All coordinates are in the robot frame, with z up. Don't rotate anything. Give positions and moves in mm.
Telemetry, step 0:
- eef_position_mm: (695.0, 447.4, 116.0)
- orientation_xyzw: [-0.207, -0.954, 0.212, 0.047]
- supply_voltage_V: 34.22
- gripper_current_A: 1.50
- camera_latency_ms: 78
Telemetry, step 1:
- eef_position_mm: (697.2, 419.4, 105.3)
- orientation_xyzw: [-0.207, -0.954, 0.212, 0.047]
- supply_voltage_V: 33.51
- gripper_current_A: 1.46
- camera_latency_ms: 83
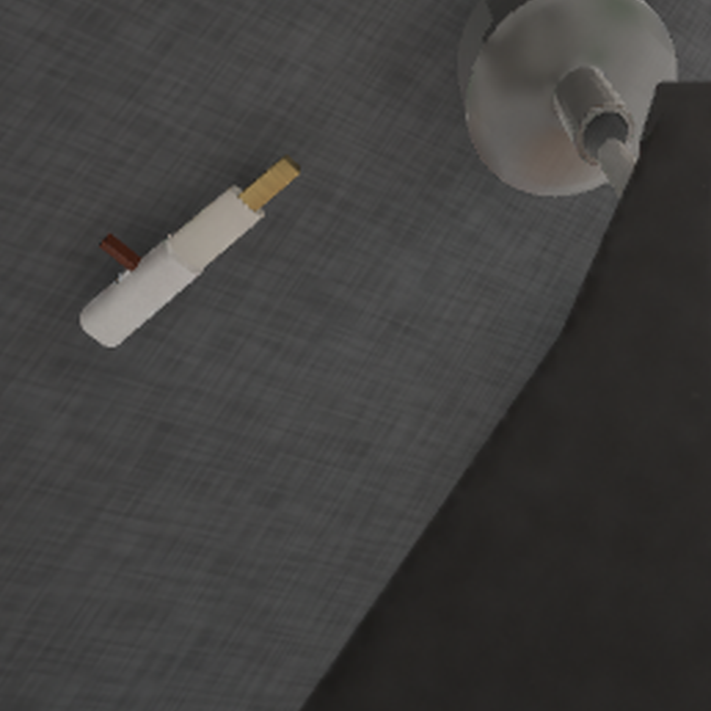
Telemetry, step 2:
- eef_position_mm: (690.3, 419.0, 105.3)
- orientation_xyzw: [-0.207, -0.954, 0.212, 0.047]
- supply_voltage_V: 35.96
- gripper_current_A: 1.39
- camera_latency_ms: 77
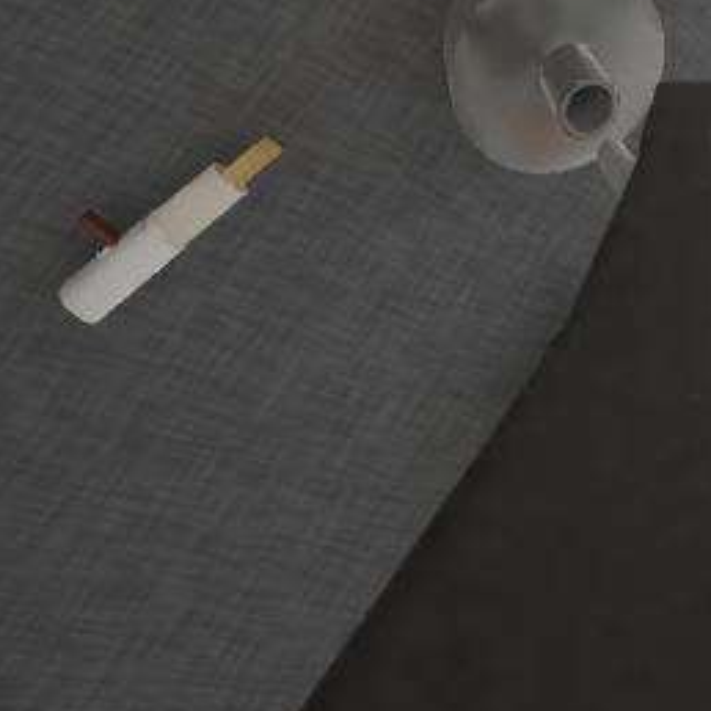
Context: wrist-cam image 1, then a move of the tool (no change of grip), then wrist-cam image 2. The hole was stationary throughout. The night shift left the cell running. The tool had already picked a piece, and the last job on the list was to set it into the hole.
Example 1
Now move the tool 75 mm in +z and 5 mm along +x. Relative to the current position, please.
(5.0, 0.0, 75.0)
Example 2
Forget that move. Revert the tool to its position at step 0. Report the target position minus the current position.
(4.7, 28.4, 10.7)
